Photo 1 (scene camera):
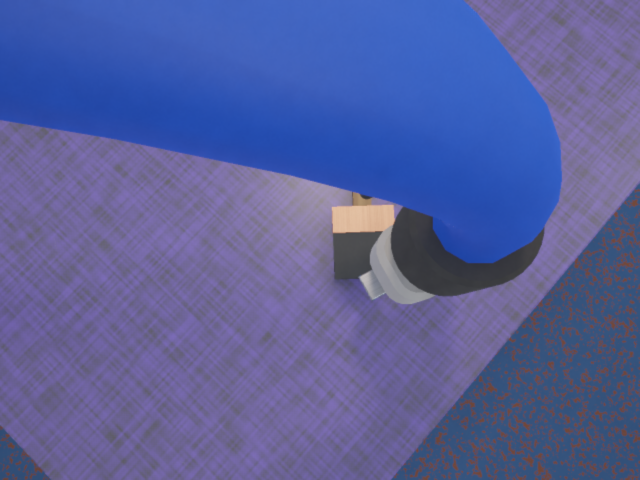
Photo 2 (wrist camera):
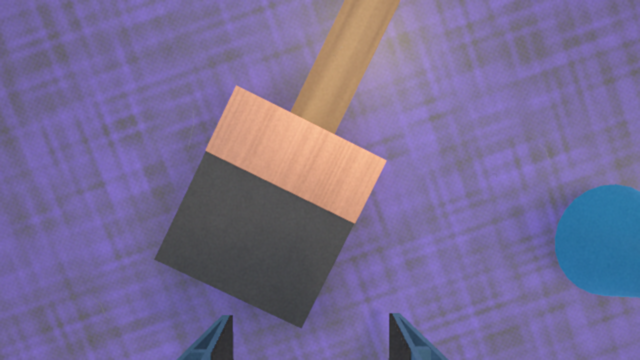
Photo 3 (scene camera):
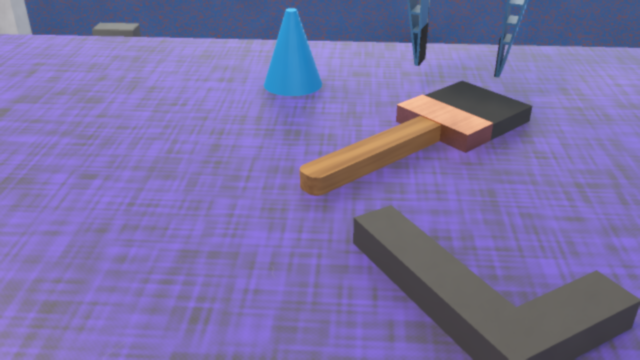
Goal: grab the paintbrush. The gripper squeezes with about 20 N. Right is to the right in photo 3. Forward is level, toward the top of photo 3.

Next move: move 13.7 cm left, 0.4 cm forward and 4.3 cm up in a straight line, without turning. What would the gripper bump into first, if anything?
The cone
